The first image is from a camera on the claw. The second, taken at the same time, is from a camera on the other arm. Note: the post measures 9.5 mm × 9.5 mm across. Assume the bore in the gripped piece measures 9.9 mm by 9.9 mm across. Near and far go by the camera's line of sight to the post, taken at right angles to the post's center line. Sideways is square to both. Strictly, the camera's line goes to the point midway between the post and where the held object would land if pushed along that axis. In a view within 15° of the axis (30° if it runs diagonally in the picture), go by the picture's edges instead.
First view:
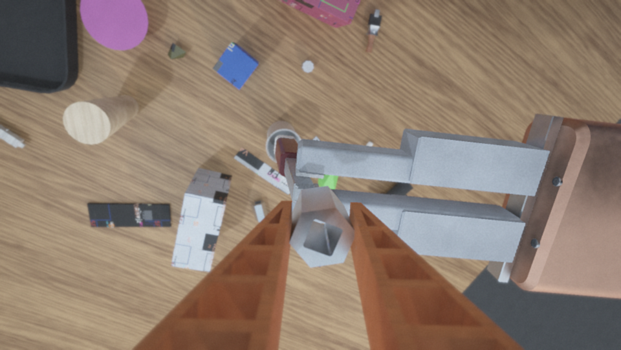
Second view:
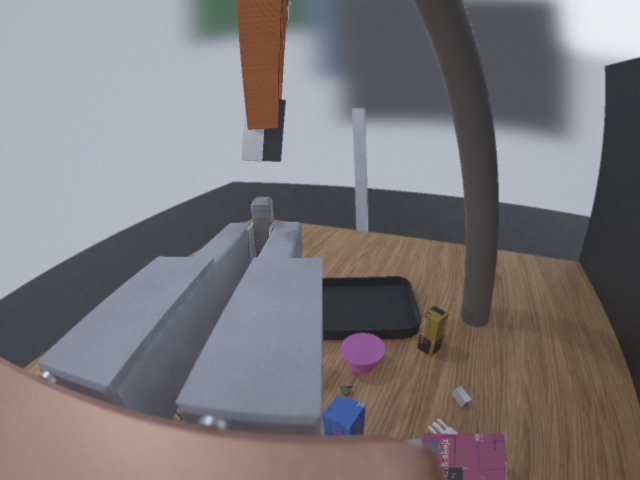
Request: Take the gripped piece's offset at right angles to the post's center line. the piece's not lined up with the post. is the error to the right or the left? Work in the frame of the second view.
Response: to the right
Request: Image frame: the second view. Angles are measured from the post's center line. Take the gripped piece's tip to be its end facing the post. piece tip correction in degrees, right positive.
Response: 6.8
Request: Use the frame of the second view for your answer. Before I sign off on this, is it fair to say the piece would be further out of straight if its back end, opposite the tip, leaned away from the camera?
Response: Yes
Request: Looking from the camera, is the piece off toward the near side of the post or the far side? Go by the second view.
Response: Near side
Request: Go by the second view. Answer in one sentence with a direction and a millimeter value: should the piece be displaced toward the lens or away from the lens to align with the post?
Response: It should be displaced 3.1 mm away from the lens.
